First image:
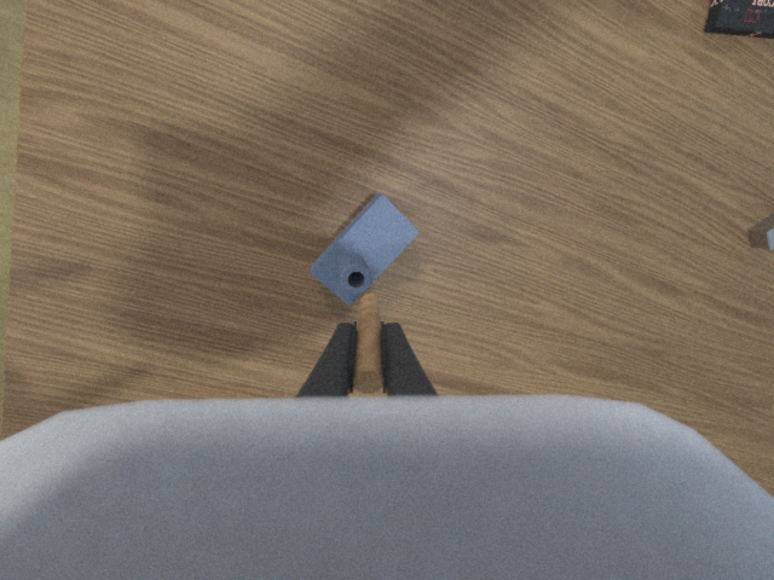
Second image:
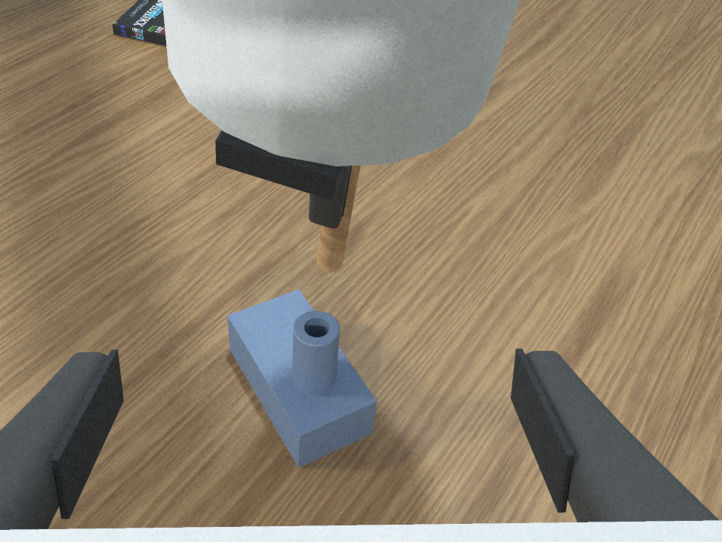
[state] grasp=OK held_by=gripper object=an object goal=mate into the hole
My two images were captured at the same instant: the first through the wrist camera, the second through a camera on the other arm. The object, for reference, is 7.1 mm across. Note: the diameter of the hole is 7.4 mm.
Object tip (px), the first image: x=369, y=302
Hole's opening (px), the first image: x=356, y=279
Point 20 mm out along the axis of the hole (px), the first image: x=360, y=294
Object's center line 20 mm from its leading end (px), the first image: x=369, y=329
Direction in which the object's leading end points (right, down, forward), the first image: [-0.04, -0.38, 0.92]
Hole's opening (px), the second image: x=316, y=327
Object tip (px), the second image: x=329, y=262
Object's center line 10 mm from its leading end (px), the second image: x=333, y=239
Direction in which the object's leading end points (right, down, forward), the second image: [-0.13, 0.58, 0.80]
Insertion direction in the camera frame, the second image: [-0.08, 0.69, 0.72]
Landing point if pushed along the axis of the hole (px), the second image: x=325, y=321
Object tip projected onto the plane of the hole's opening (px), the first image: x=363, y=283
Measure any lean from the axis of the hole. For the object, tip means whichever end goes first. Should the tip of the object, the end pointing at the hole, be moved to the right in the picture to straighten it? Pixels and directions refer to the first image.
No
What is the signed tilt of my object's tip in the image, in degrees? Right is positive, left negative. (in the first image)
8°
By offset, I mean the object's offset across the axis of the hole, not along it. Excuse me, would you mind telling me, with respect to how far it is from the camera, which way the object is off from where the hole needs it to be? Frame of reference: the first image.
Too far from the camera
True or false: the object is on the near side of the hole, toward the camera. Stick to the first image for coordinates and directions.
False
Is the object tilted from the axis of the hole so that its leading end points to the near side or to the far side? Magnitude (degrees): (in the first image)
3° to the near side
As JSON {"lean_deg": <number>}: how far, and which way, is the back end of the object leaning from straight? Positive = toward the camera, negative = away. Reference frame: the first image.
{"lean_deg": -3}
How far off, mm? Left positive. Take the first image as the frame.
-2.5 mm
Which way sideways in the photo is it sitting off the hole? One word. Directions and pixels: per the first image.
right
